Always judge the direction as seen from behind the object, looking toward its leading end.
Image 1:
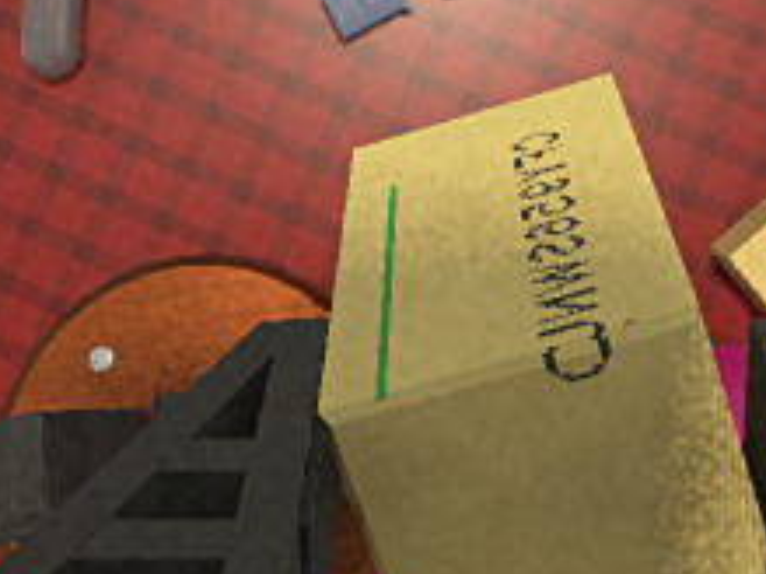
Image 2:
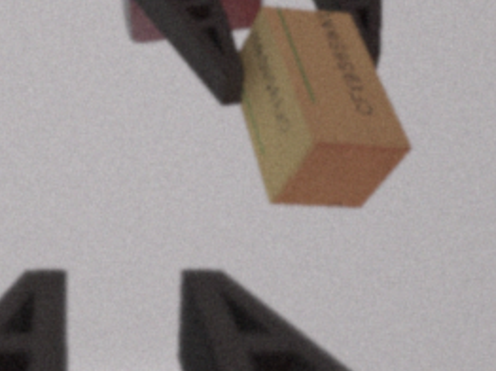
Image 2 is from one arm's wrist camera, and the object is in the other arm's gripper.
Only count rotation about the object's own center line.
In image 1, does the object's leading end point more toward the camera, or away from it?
away

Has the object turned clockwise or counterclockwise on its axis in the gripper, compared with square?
counterclockwise

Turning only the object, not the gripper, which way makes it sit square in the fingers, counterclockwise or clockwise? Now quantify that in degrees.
17.6° clockwise

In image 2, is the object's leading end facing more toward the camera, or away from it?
toward
